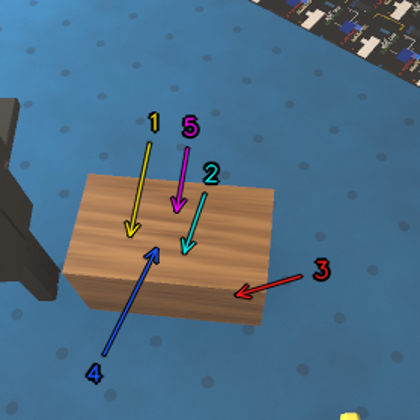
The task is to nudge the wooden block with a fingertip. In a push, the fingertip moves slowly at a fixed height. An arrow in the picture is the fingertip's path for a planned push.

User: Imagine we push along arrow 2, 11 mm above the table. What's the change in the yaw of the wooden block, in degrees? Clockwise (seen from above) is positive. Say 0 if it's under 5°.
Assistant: 0

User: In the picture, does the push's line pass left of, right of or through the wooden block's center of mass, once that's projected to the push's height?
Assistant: Through it

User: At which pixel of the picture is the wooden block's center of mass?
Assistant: (177, 252)

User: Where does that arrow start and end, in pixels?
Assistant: From (204, 194) to (184, 252)
